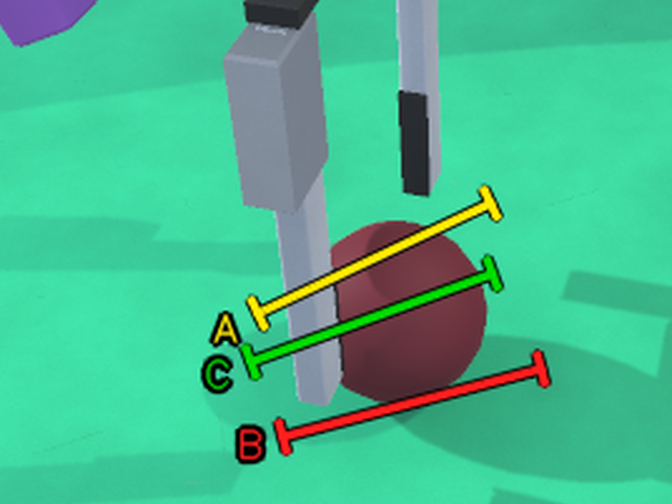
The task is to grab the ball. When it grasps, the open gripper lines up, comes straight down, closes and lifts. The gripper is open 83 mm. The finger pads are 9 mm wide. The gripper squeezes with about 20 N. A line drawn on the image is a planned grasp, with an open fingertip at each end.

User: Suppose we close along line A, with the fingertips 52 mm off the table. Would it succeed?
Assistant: No
